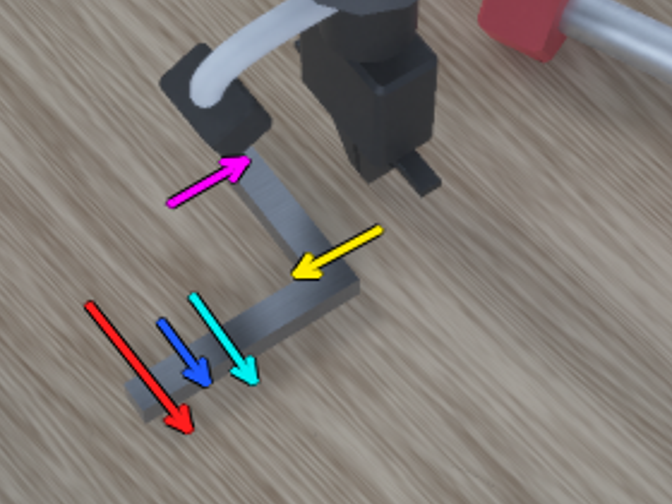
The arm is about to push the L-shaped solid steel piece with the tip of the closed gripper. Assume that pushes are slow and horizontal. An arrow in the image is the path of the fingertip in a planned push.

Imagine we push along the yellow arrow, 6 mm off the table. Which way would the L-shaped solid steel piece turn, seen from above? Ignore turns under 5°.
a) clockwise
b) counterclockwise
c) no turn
c
